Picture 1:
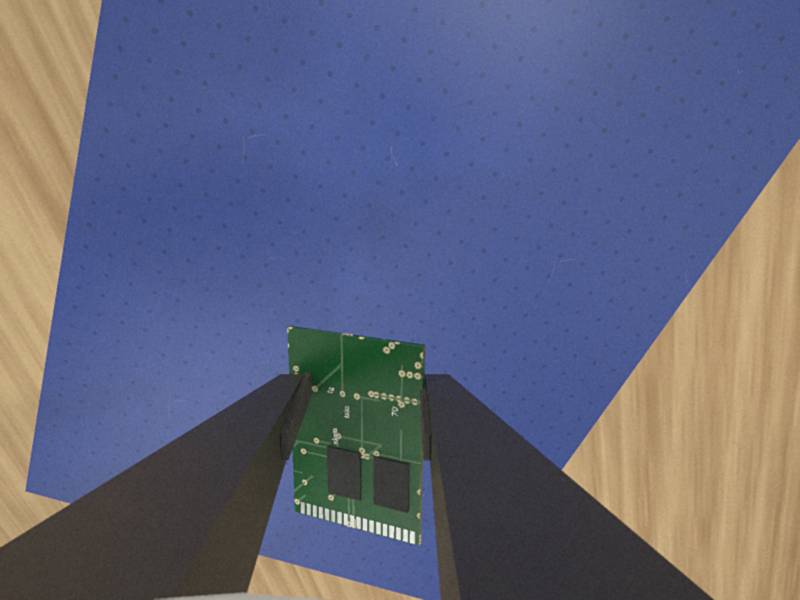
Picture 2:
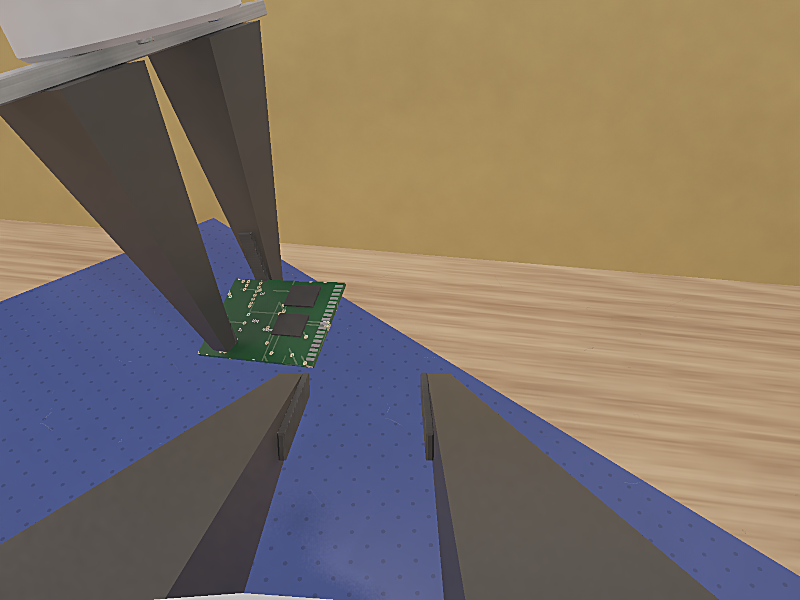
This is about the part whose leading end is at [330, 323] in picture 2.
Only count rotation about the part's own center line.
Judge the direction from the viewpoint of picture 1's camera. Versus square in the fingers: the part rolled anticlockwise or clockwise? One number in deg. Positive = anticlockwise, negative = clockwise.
-22
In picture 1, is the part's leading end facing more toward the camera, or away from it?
away
